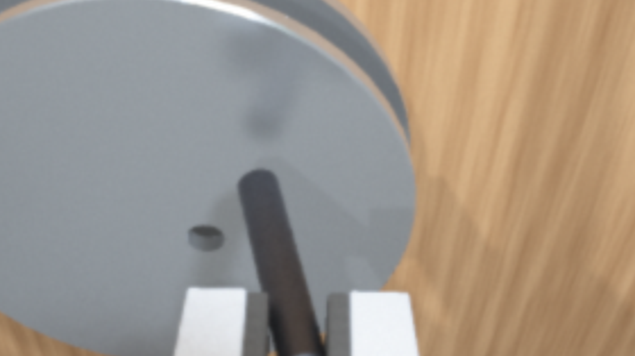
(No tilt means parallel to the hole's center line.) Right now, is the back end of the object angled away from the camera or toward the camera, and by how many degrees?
Toward the camera, 2 degrees
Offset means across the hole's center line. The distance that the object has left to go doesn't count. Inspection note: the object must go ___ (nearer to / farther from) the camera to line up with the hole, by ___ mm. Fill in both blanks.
Farther from, 18.1 mm
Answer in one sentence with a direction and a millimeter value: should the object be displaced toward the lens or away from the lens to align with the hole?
It should be displaced 18.1 mm away from the lens.
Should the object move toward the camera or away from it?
away
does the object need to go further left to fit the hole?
yes
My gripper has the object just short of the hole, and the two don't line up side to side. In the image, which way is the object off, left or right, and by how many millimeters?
Right, 6.5 mm
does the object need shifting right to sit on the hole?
no
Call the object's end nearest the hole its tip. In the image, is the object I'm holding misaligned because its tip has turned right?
No
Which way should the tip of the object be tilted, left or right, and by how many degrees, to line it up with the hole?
Right, 12 degrees
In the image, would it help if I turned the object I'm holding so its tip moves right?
Yes
